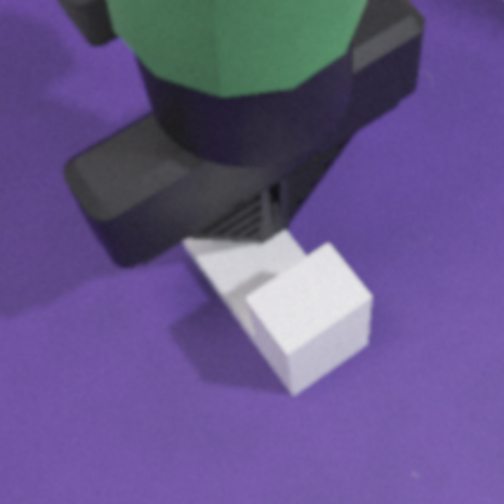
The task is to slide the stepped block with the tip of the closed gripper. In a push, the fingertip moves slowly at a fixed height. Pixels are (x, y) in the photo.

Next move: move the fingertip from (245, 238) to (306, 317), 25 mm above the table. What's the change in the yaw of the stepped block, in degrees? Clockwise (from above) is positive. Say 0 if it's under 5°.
0
